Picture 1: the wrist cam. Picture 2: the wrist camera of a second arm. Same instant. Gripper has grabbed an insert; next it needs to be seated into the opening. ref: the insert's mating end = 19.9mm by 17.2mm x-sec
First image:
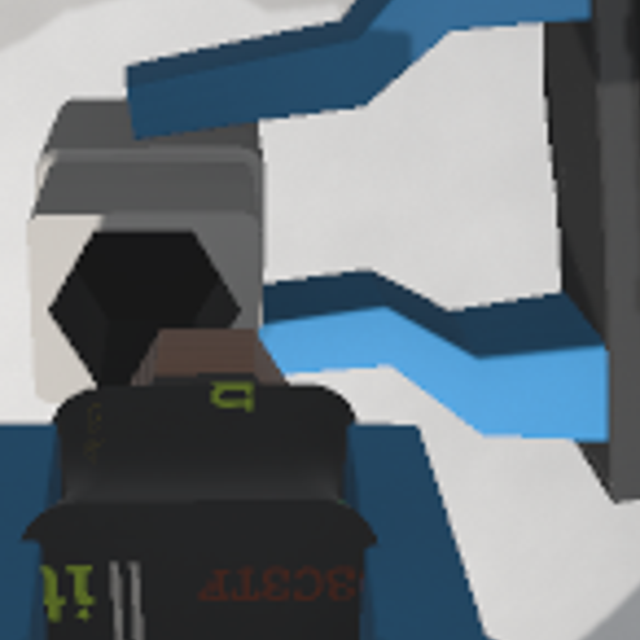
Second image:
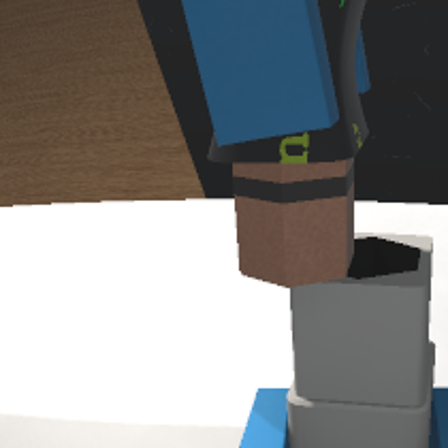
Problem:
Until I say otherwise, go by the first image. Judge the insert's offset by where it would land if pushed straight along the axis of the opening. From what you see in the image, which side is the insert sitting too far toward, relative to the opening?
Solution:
The right
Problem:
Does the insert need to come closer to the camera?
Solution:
Yes.
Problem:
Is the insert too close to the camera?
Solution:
No.
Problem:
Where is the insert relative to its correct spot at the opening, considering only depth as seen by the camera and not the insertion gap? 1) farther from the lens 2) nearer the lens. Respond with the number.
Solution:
1
